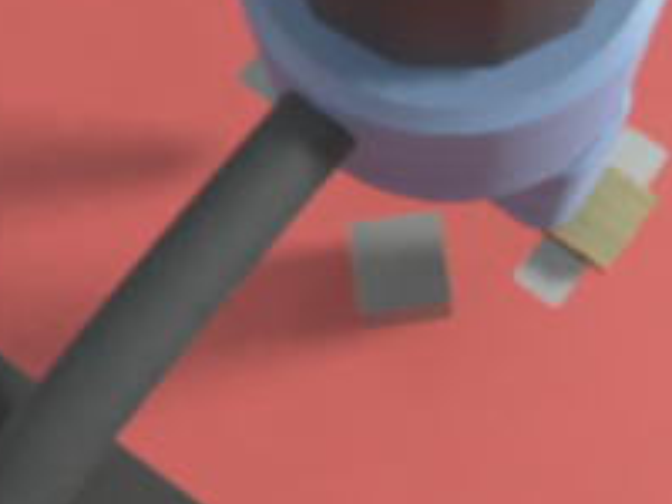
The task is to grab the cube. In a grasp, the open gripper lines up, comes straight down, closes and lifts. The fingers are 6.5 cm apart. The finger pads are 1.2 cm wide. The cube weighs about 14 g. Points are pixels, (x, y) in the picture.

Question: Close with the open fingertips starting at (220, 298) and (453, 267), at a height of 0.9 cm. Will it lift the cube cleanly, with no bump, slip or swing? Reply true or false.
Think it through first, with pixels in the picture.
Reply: Way in: clear.
The fingers overlap it by 1.6 cm from their tips.
Width at the pads: 2.4 cm
Once gripped, the pads press on it head-on.
Weight: about 14 g
Center of mass: (400, 271), 0.0 cm horizontally from the middle of where it's gripped
The pads can hold that.
Answer: true
